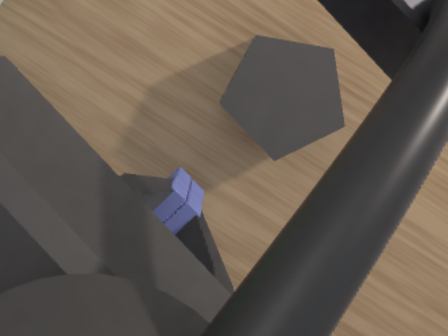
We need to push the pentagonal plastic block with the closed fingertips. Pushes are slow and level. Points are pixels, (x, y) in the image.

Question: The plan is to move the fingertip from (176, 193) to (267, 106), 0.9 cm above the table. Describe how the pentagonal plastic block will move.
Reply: It slides along with almost no turn.
